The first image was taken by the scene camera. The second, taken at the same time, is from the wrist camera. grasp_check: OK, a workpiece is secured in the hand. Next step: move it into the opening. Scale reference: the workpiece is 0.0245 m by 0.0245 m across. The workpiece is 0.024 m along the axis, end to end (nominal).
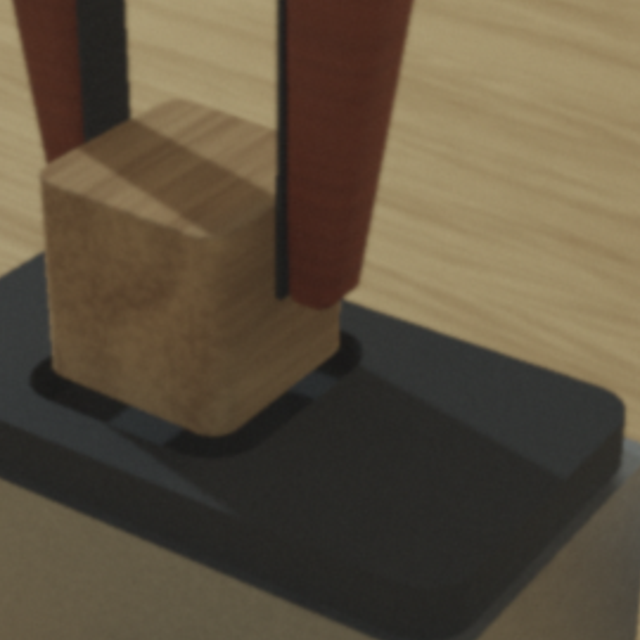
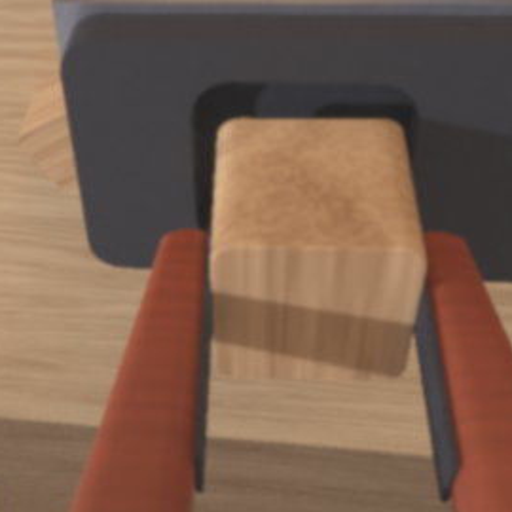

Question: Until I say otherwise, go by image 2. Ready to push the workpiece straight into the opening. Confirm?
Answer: Yes. It's lined up and straight, so slide it straight in.

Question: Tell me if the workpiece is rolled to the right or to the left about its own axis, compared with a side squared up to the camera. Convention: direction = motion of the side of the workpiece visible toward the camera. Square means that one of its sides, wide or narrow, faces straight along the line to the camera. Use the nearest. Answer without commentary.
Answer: right
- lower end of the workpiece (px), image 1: (198, 355)
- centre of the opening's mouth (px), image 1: (199, 363)
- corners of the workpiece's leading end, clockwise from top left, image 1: (42, 369), (179, 278), (348, 343), (219, 443)
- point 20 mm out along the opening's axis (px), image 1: (190, 207)
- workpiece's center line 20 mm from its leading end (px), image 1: (194, 198)
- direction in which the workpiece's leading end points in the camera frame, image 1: [-0.05, 0.83, 0.56]
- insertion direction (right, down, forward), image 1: [-0.02, 0.84, 0.55]
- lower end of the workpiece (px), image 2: (306, 188)
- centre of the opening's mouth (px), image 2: (300, 172)
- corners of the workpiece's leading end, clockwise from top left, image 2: (217, 118), (405, 118), (385, 251), (220, 248)
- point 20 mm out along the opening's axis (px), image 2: (300, 275)
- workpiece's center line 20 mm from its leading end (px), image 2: (311, 294)
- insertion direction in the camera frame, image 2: [0.10, -0.69, 0.72]
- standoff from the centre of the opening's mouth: 2.0 mm
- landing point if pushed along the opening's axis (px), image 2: (306, 179)
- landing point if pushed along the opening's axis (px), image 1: (198, 370)
